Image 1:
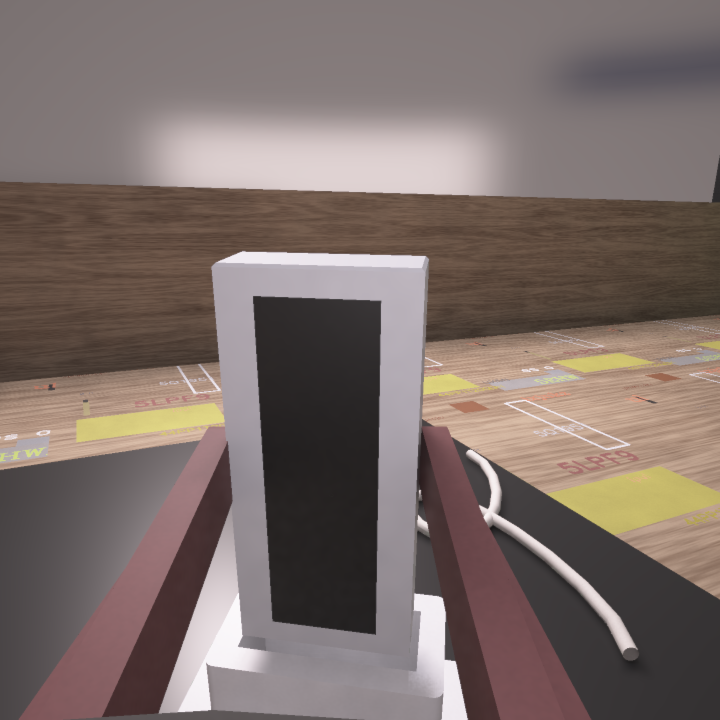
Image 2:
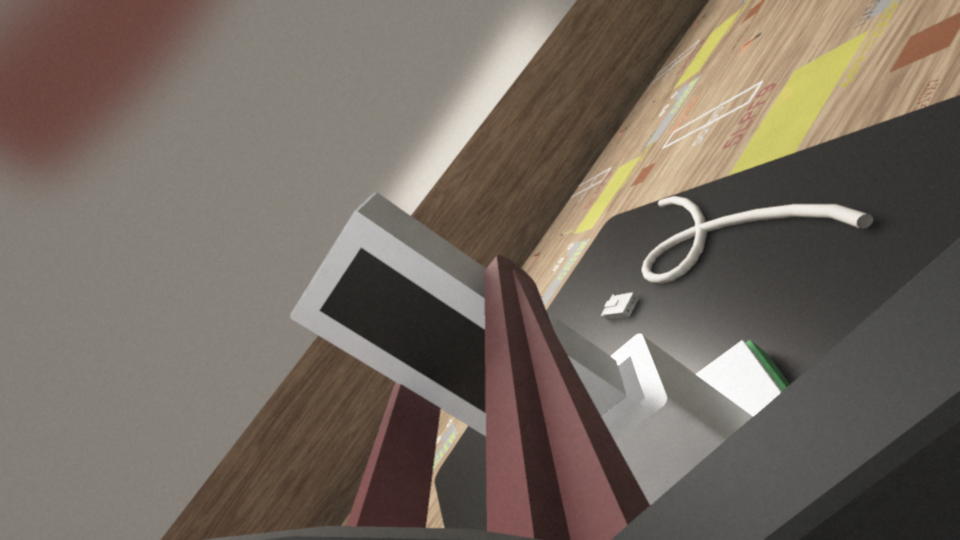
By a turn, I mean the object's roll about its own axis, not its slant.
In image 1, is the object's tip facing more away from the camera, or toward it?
Away

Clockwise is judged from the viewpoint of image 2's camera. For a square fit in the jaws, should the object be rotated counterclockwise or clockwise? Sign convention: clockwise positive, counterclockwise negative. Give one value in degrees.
-10

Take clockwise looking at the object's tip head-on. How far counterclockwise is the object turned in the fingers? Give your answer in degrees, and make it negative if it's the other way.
10

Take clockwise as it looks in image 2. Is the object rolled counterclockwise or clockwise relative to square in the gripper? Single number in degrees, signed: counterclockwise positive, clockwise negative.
-10

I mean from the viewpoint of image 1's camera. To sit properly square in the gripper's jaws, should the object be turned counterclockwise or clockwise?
Counterclockwise
